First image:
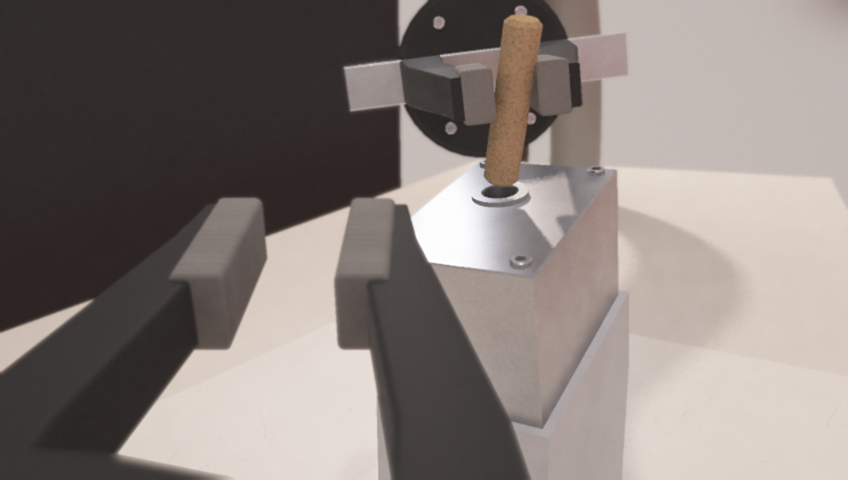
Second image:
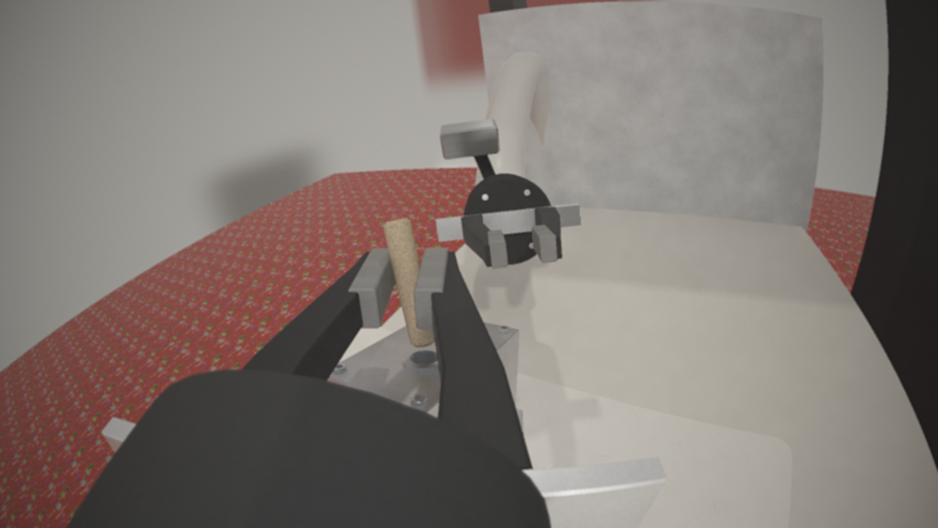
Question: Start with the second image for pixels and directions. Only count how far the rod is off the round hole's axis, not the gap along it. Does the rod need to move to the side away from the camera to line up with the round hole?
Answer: No
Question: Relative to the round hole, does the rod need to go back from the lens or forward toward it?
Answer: Forward toward the lens, 3 mm.
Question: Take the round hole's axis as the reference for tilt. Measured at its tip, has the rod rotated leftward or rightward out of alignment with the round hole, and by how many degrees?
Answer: Rightward, 10°
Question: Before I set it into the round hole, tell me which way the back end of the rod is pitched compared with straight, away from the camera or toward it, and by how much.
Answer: Away from the camera by 7°
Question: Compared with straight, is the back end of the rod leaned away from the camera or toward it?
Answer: Away from the camera
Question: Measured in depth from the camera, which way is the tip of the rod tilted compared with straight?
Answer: Toward the camera
